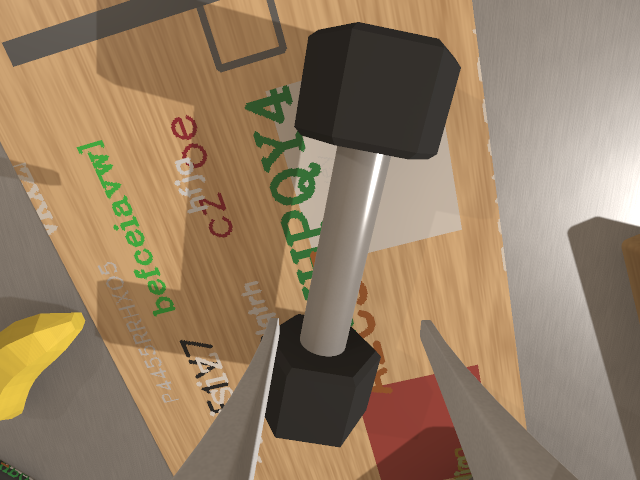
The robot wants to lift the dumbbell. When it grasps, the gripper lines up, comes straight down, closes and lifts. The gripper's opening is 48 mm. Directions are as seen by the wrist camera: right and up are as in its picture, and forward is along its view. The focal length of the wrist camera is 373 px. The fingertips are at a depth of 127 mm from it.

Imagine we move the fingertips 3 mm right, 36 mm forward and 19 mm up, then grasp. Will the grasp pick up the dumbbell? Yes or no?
No

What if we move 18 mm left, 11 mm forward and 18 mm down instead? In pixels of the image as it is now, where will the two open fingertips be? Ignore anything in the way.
[234, 368] and [364, 370]

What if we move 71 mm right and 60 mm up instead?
[487, 149] and [629, 150]
